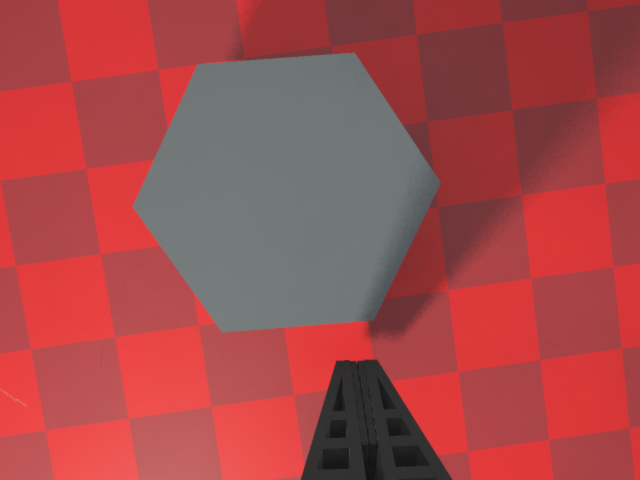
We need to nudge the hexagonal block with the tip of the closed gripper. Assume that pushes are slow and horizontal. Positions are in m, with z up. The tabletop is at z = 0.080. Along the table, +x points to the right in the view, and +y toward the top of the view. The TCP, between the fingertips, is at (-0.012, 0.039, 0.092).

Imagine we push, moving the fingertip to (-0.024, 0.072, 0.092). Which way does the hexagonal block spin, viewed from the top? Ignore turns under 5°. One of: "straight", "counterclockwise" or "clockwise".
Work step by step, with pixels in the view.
The push goes from (356, 385) to (314, 261).
In the view, it goes mostly up.
The center of mass is at (291, 197).
The push's line passes through the center of mass.
Pushing up, through the center of mass, slides it with almost no turn.
Answer: straight
